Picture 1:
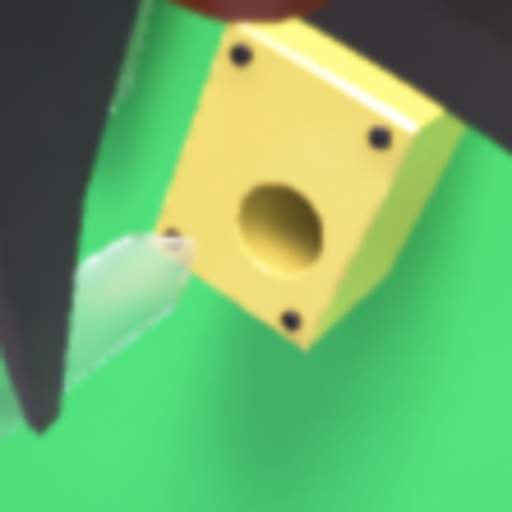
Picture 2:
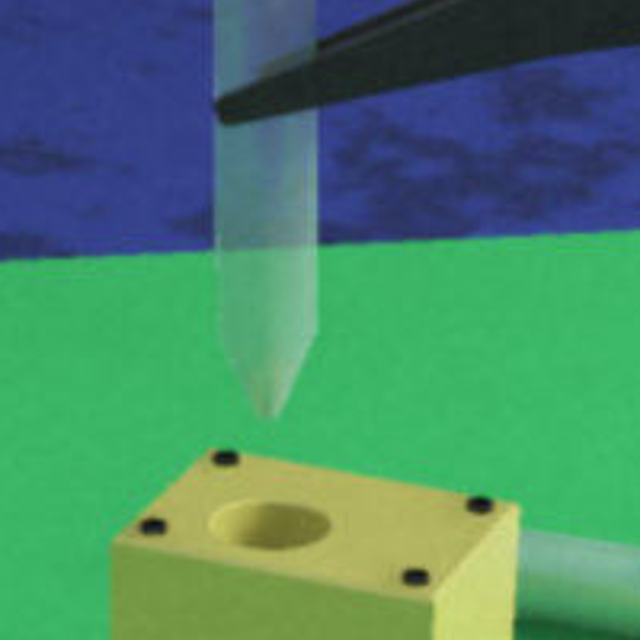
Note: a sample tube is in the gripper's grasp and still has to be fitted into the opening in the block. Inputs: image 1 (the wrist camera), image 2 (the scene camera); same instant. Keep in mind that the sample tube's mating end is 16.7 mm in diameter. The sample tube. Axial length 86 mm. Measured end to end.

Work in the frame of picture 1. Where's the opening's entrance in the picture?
[279, 230]

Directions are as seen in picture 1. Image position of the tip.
[188, 246]

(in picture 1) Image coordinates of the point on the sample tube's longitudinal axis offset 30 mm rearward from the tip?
[98, 308]

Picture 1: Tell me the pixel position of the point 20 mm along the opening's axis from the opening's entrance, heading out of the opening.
[230, 264]

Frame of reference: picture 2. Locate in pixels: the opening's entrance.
[270, 524]

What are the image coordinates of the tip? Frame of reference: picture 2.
[266, 414]

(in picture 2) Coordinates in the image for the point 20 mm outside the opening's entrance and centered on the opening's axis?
[273, 416]

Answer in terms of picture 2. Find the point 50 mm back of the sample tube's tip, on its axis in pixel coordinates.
[265, 133]

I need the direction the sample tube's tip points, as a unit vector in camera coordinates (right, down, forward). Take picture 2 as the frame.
[0.01, 0.88, 0.48]

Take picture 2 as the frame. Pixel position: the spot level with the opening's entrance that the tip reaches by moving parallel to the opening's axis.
[264, 493]

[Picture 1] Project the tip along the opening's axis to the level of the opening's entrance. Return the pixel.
[225, 222]

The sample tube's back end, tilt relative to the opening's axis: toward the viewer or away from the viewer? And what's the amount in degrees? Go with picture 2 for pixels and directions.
away, 1.3°

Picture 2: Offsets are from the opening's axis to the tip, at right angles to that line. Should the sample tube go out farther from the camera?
No

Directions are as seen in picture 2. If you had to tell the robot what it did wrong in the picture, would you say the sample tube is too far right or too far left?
I'd say it's too far left.

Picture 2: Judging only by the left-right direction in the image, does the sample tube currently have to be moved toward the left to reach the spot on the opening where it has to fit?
No

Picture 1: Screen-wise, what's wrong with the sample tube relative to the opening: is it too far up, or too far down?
It's too far up on the screen.

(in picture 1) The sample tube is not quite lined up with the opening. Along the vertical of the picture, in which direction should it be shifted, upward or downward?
Downward
